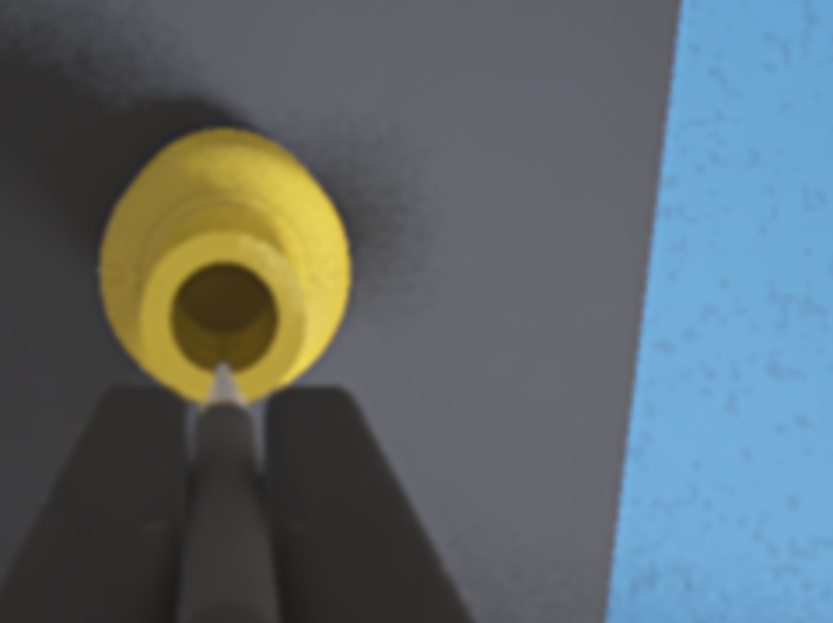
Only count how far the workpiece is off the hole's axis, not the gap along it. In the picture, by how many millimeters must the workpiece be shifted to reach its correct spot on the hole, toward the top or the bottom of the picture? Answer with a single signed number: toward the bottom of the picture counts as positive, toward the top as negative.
-3.0 mm

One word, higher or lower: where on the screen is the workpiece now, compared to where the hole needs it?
lower

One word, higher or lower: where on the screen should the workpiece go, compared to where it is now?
higher
